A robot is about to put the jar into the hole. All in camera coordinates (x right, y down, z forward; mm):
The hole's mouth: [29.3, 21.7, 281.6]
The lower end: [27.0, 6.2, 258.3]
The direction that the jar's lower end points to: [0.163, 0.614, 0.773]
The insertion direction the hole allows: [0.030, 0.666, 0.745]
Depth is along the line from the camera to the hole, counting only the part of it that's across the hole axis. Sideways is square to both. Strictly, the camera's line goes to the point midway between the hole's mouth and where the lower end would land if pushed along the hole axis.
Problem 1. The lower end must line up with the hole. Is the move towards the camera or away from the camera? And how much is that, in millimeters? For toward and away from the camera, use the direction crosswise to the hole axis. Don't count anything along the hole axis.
Away, 4.2 mm
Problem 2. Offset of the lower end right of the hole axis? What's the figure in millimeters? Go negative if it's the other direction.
-1.0
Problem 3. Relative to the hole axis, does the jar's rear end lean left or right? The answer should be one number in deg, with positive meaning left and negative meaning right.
7
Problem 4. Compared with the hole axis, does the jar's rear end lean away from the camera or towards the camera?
Towards
